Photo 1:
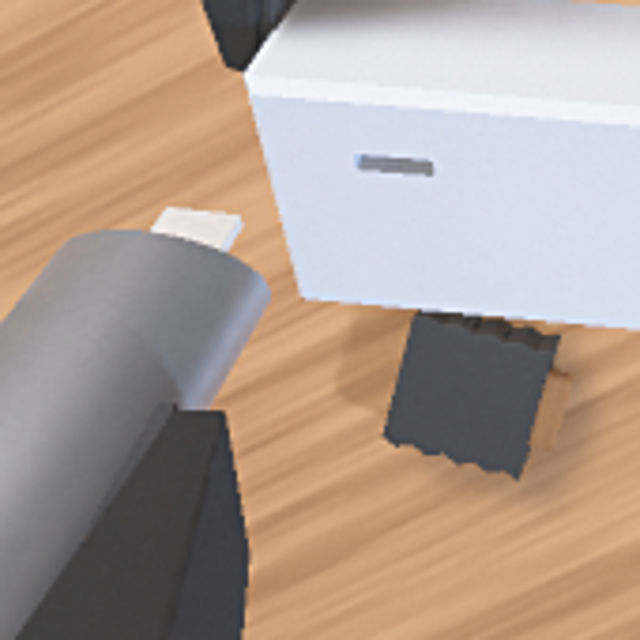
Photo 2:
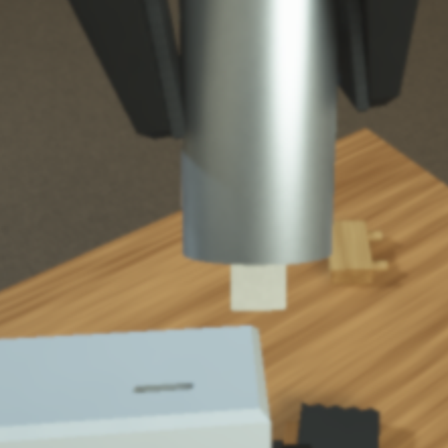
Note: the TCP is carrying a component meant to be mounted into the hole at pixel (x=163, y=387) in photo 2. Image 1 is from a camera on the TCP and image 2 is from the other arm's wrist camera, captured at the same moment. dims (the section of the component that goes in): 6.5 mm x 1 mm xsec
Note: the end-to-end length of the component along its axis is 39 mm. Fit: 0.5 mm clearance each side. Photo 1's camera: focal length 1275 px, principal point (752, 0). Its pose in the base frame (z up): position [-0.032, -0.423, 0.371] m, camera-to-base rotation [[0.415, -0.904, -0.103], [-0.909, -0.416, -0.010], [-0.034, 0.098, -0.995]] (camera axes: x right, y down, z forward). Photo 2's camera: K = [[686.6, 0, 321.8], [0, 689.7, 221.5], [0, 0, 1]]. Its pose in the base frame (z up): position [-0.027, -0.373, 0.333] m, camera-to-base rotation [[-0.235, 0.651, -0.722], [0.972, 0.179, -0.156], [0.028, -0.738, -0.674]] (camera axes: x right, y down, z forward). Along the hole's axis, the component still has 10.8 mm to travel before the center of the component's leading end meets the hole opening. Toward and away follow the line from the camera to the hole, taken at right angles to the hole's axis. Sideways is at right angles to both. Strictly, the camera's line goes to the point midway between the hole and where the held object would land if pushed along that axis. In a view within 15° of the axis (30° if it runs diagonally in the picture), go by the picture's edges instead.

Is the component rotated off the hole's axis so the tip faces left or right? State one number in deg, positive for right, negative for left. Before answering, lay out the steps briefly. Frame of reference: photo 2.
Tip at (257, 308)
30 mm back along its center line: (260, 48)
If it were straight, that would be at (251, 48)
The difference has a component of 9.0 px right
At about 9.14 px/mm, that's 9.0 / 9.14 = 1.0 mm
Its back end leans asin(1.0 / 30) = 2° that way, so its tip points left
=> -2
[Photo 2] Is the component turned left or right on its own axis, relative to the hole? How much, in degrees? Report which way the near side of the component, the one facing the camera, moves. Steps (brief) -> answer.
Across its tip, its midline runs from (230, 309) to (284, 308)
Matched to the hole, that would run from (230, 309) to (284, 308)
So it's rolled about 0°
=> 0°
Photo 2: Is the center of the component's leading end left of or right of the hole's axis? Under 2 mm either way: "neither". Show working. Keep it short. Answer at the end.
Tip at (257, 308), hole at (163, 387)
Gap along the axis ≈ 10.8 mm
Pushed straight in, it lands at (260, 391)
Its miss has a component of 96.5 px right
Scale that way ≈ 8.2 px/mm
Offset = 96.5 / 8.2 = 11.8 mm
=> Right
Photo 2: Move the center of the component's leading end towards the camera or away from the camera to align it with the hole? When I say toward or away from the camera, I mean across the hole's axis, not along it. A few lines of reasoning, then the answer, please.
Photo 2: tip at (257, 308), hole at (163, 387)
Photo 1: tip at (205, 215), hole at (393, 165)
Let g be the gap along the axis, d the offset away from photo 2's camera, and s the offset to the right in photo 2
s ≈ 11.8 mm
In photo 2 it looks 7.9 mm out along the axis: 0.9 g + 0.44 d - 0.03 s = 7.9
In photo 1 it looks -11.9 mm across the axis (right is positive): 0.47 d - 0.88 s = -11.9
Solving: g = 10.7 mm, d = -3.2 mm
=> Away
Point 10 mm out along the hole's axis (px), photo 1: (354, 246)
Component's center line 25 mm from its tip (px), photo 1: (25, 481)
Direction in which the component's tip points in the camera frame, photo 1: [0.13, -0.57, 0.81]
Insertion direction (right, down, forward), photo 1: [0.10, -0.57, 0.82]
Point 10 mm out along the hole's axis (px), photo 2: (158, 311)
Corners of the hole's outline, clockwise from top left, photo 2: (134, 386), (193, 382), (193, 389), (132, 393)
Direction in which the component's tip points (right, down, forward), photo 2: [-0.03, 0.98, 0.22]
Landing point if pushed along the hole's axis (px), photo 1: (259, 130)
